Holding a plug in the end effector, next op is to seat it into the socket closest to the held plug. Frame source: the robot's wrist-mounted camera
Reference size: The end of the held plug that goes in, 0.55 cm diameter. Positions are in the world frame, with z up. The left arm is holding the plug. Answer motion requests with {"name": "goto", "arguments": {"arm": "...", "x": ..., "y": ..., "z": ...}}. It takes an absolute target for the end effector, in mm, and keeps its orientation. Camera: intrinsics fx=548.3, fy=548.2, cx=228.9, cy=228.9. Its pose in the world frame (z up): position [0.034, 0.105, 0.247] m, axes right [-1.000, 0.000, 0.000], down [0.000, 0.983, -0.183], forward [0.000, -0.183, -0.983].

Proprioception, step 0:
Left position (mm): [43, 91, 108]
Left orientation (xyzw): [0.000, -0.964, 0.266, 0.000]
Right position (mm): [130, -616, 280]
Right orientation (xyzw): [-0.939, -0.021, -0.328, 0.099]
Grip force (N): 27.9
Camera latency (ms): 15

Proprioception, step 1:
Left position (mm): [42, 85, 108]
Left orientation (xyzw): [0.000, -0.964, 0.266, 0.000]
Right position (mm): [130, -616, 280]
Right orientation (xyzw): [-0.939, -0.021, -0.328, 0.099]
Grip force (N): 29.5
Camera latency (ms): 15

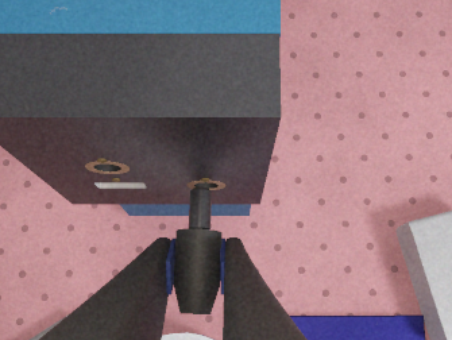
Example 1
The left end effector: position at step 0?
[43, 91, 108]
